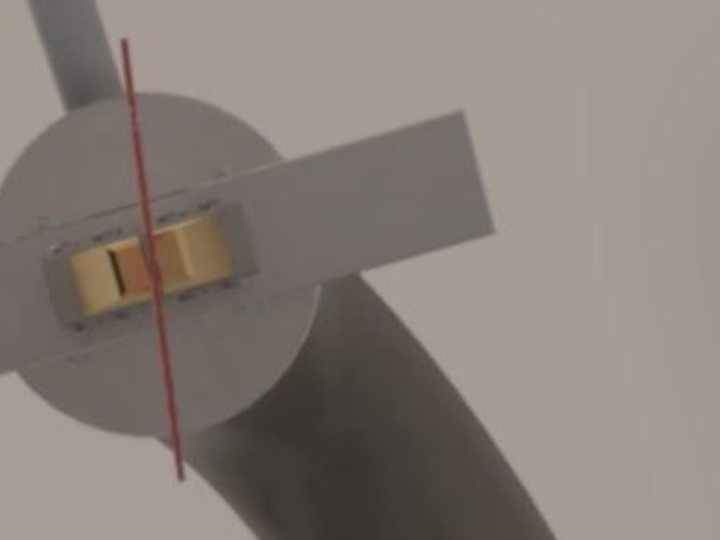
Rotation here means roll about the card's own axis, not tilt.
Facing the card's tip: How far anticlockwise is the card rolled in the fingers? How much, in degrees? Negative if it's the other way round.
-8
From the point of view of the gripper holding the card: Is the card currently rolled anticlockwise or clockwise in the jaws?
anticlockwise
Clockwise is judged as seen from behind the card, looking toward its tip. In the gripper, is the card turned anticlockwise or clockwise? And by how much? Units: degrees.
anticlockwise, 8 degrees
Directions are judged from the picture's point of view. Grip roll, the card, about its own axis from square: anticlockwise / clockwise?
clockwise
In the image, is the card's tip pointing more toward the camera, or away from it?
toward
